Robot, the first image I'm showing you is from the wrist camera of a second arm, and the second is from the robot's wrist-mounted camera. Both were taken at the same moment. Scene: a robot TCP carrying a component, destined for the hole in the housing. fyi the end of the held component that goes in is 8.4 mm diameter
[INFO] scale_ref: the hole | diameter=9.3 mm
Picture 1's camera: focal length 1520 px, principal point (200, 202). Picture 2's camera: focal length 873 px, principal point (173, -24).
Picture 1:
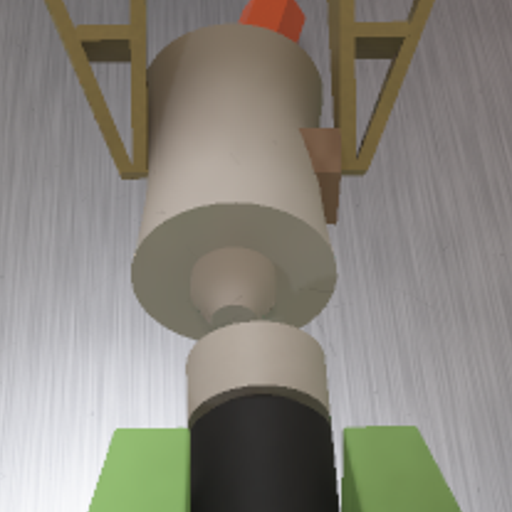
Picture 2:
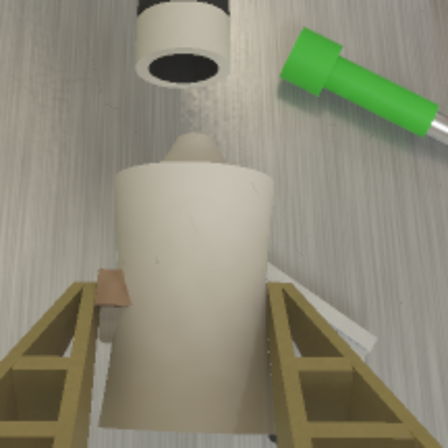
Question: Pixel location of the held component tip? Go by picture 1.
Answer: (234, 320)
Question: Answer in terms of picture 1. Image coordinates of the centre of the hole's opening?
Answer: (255, 363)
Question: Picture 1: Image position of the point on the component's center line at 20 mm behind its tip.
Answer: (233, 180)
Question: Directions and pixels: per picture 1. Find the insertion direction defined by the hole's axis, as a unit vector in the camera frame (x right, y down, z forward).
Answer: [0.02, 0.74, -0.67]
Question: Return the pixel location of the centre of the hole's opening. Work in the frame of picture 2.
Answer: (183, 68)
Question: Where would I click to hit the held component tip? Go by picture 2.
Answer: (195, 138)
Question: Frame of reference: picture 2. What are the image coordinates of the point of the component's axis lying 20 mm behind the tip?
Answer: (191, 300)
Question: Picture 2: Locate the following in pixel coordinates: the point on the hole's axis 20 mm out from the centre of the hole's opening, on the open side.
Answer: (183, 221)
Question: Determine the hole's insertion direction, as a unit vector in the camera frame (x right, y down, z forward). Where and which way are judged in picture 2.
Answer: [0.00, -0.86, 0.52]
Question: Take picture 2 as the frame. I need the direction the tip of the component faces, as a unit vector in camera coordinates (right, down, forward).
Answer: [0.04, -0.89, 0.45]
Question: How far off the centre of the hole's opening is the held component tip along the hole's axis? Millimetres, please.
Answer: 8.1 mm
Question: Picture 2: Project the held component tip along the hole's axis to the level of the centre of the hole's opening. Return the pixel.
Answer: (195, 81)
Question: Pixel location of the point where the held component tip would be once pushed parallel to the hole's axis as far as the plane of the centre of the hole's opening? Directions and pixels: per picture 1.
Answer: (237, 389)
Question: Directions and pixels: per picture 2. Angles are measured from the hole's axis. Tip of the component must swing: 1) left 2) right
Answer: 1
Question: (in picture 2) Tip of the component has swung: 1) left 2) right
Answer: 2
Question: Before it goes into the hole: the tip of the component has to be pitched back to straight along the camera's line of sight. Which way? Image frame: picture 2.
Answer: Away from the lens
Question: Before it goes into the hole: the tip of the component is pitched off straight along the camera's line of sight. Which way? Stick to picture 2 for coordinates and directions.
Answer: Toward the lens
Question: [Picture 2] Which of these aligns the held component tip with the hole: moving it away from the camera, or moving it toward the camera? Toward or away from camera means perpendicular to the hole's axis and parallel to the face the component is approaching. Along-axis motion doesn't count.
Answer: toward
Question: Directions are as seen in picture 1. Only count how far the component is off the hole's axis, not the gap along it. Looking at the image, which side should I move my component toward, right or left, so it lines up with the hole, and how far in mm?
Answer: Right, 1.8 mm
